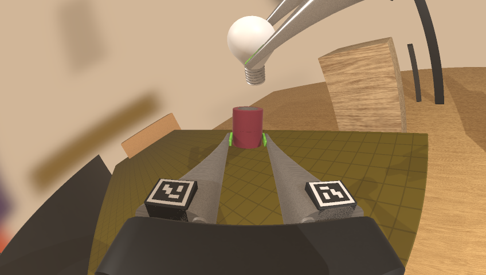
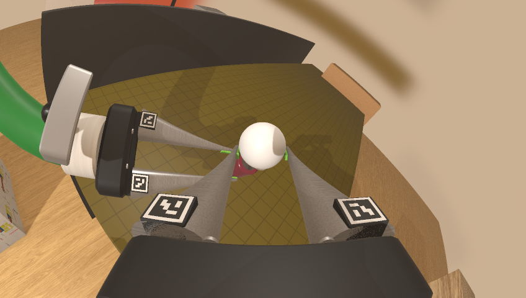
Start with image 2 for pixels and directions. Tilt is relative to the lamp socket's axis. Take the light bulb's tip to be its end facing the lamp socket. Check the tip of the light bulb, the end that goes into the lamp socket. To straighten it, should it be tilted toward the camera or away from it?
Toward the camera

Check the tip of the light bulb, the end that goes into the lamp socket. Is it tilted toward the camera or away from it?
Away from it

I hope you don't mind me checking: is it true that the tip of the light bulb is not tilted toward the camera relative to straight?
Yes

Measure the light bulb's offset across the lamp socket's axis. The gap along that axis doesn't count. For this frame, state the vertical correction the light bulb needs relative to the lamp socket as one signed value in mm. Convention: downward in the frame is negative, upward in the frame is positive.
+5 mm

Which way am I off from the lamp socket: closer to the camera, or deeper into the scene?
Closer to the camera.

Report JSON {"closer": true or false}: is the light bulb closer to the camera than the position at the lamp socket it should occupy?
{"closer": true}

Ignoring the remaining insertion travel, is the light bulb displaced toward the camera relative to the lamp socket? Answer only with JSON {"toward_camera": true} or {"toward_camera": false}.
{"toward_camera": true}

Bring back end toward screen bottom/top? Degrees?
Toward screen bottom, 19°

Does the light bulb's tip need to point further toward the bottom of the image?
No
